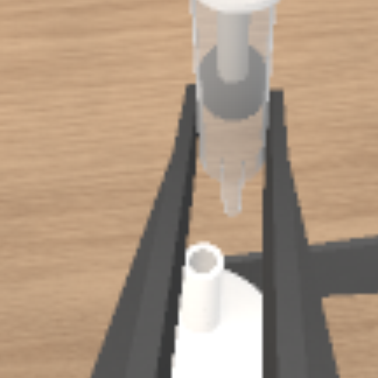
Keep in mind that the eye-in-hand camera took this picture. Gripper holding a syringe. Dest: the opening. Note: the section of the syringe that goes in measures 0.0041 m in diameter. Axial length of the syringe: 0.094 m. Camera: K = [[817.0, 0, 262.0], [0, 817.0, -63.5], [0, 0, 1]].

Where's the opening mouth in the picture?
(202, 261)
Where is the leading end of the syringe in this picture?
(232, 208)
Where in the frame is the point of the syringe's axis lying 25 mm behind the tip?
(232, 146)
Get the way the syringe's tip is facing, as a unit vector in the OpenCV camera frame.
[-0.03, 0.67, 0.75]
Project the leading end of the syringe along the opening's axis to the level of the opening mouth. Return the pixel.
(226, 288)
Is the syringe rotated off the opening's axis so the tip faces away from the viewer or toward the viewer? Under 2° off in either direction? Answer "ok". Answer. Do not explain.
away
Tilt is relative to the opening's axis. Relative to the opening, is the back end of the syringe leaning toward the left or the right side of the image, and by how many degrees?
Toward the left side, 2 degrees
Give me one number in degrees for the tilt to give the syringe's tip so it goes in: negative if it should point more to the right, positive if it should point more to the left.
+2°
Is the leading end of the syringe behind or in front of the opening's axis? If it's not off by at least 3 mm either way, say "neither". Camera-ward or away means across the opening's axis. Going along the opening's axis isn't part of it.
in front
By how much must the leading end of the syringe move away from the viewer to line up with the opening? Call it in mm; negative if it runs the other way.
6.3
